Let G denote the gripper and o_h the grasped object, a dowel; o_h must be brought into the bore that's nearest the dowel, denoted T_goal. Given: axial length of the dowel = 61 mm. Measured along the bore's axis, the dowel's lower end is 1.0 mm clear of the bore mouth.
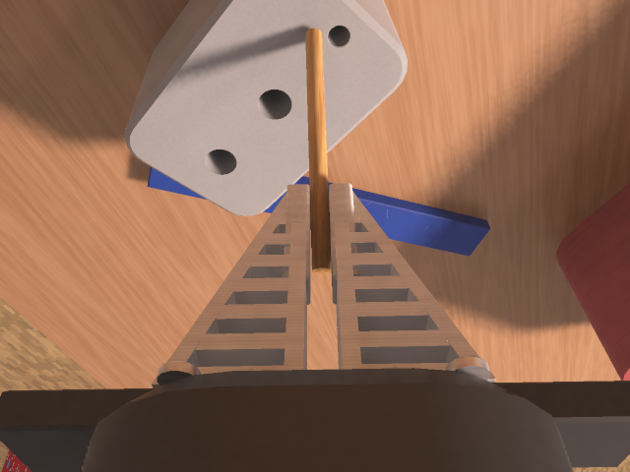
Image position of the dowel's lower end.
(313, 34)

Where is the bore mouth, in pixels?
(338, 36)

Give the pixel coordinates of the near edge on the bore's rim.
(337, 26)

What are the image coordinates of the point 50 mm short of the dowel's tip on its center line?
(320, 219)

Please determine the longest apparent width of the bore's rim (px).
22 px

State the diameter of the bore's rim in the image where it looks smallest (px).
21 px

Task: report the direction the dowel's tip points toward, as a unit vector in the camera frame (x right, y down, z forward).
[-0.03, -0.93, 0.37]

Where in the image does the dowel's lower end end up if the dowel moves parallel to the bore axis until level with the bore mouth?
(313, 32)

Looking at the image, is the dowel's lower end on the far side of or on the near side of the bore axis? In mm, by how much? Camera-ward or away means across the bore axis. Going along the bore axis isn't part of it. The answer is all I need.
Near side, 2 mm

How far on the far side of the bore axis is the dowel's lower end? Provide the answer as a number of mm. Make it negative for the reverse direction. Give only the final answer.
-2

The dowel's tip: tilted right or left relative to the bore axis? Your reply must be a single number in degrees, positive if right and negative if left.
6

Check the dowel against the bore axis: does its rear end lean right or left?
Left

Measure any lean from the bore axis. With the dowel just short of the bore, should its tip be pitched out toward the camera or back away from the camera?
Back away from the camera

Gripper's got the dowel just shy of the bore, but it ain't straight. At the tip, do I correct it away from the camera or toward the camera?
Away
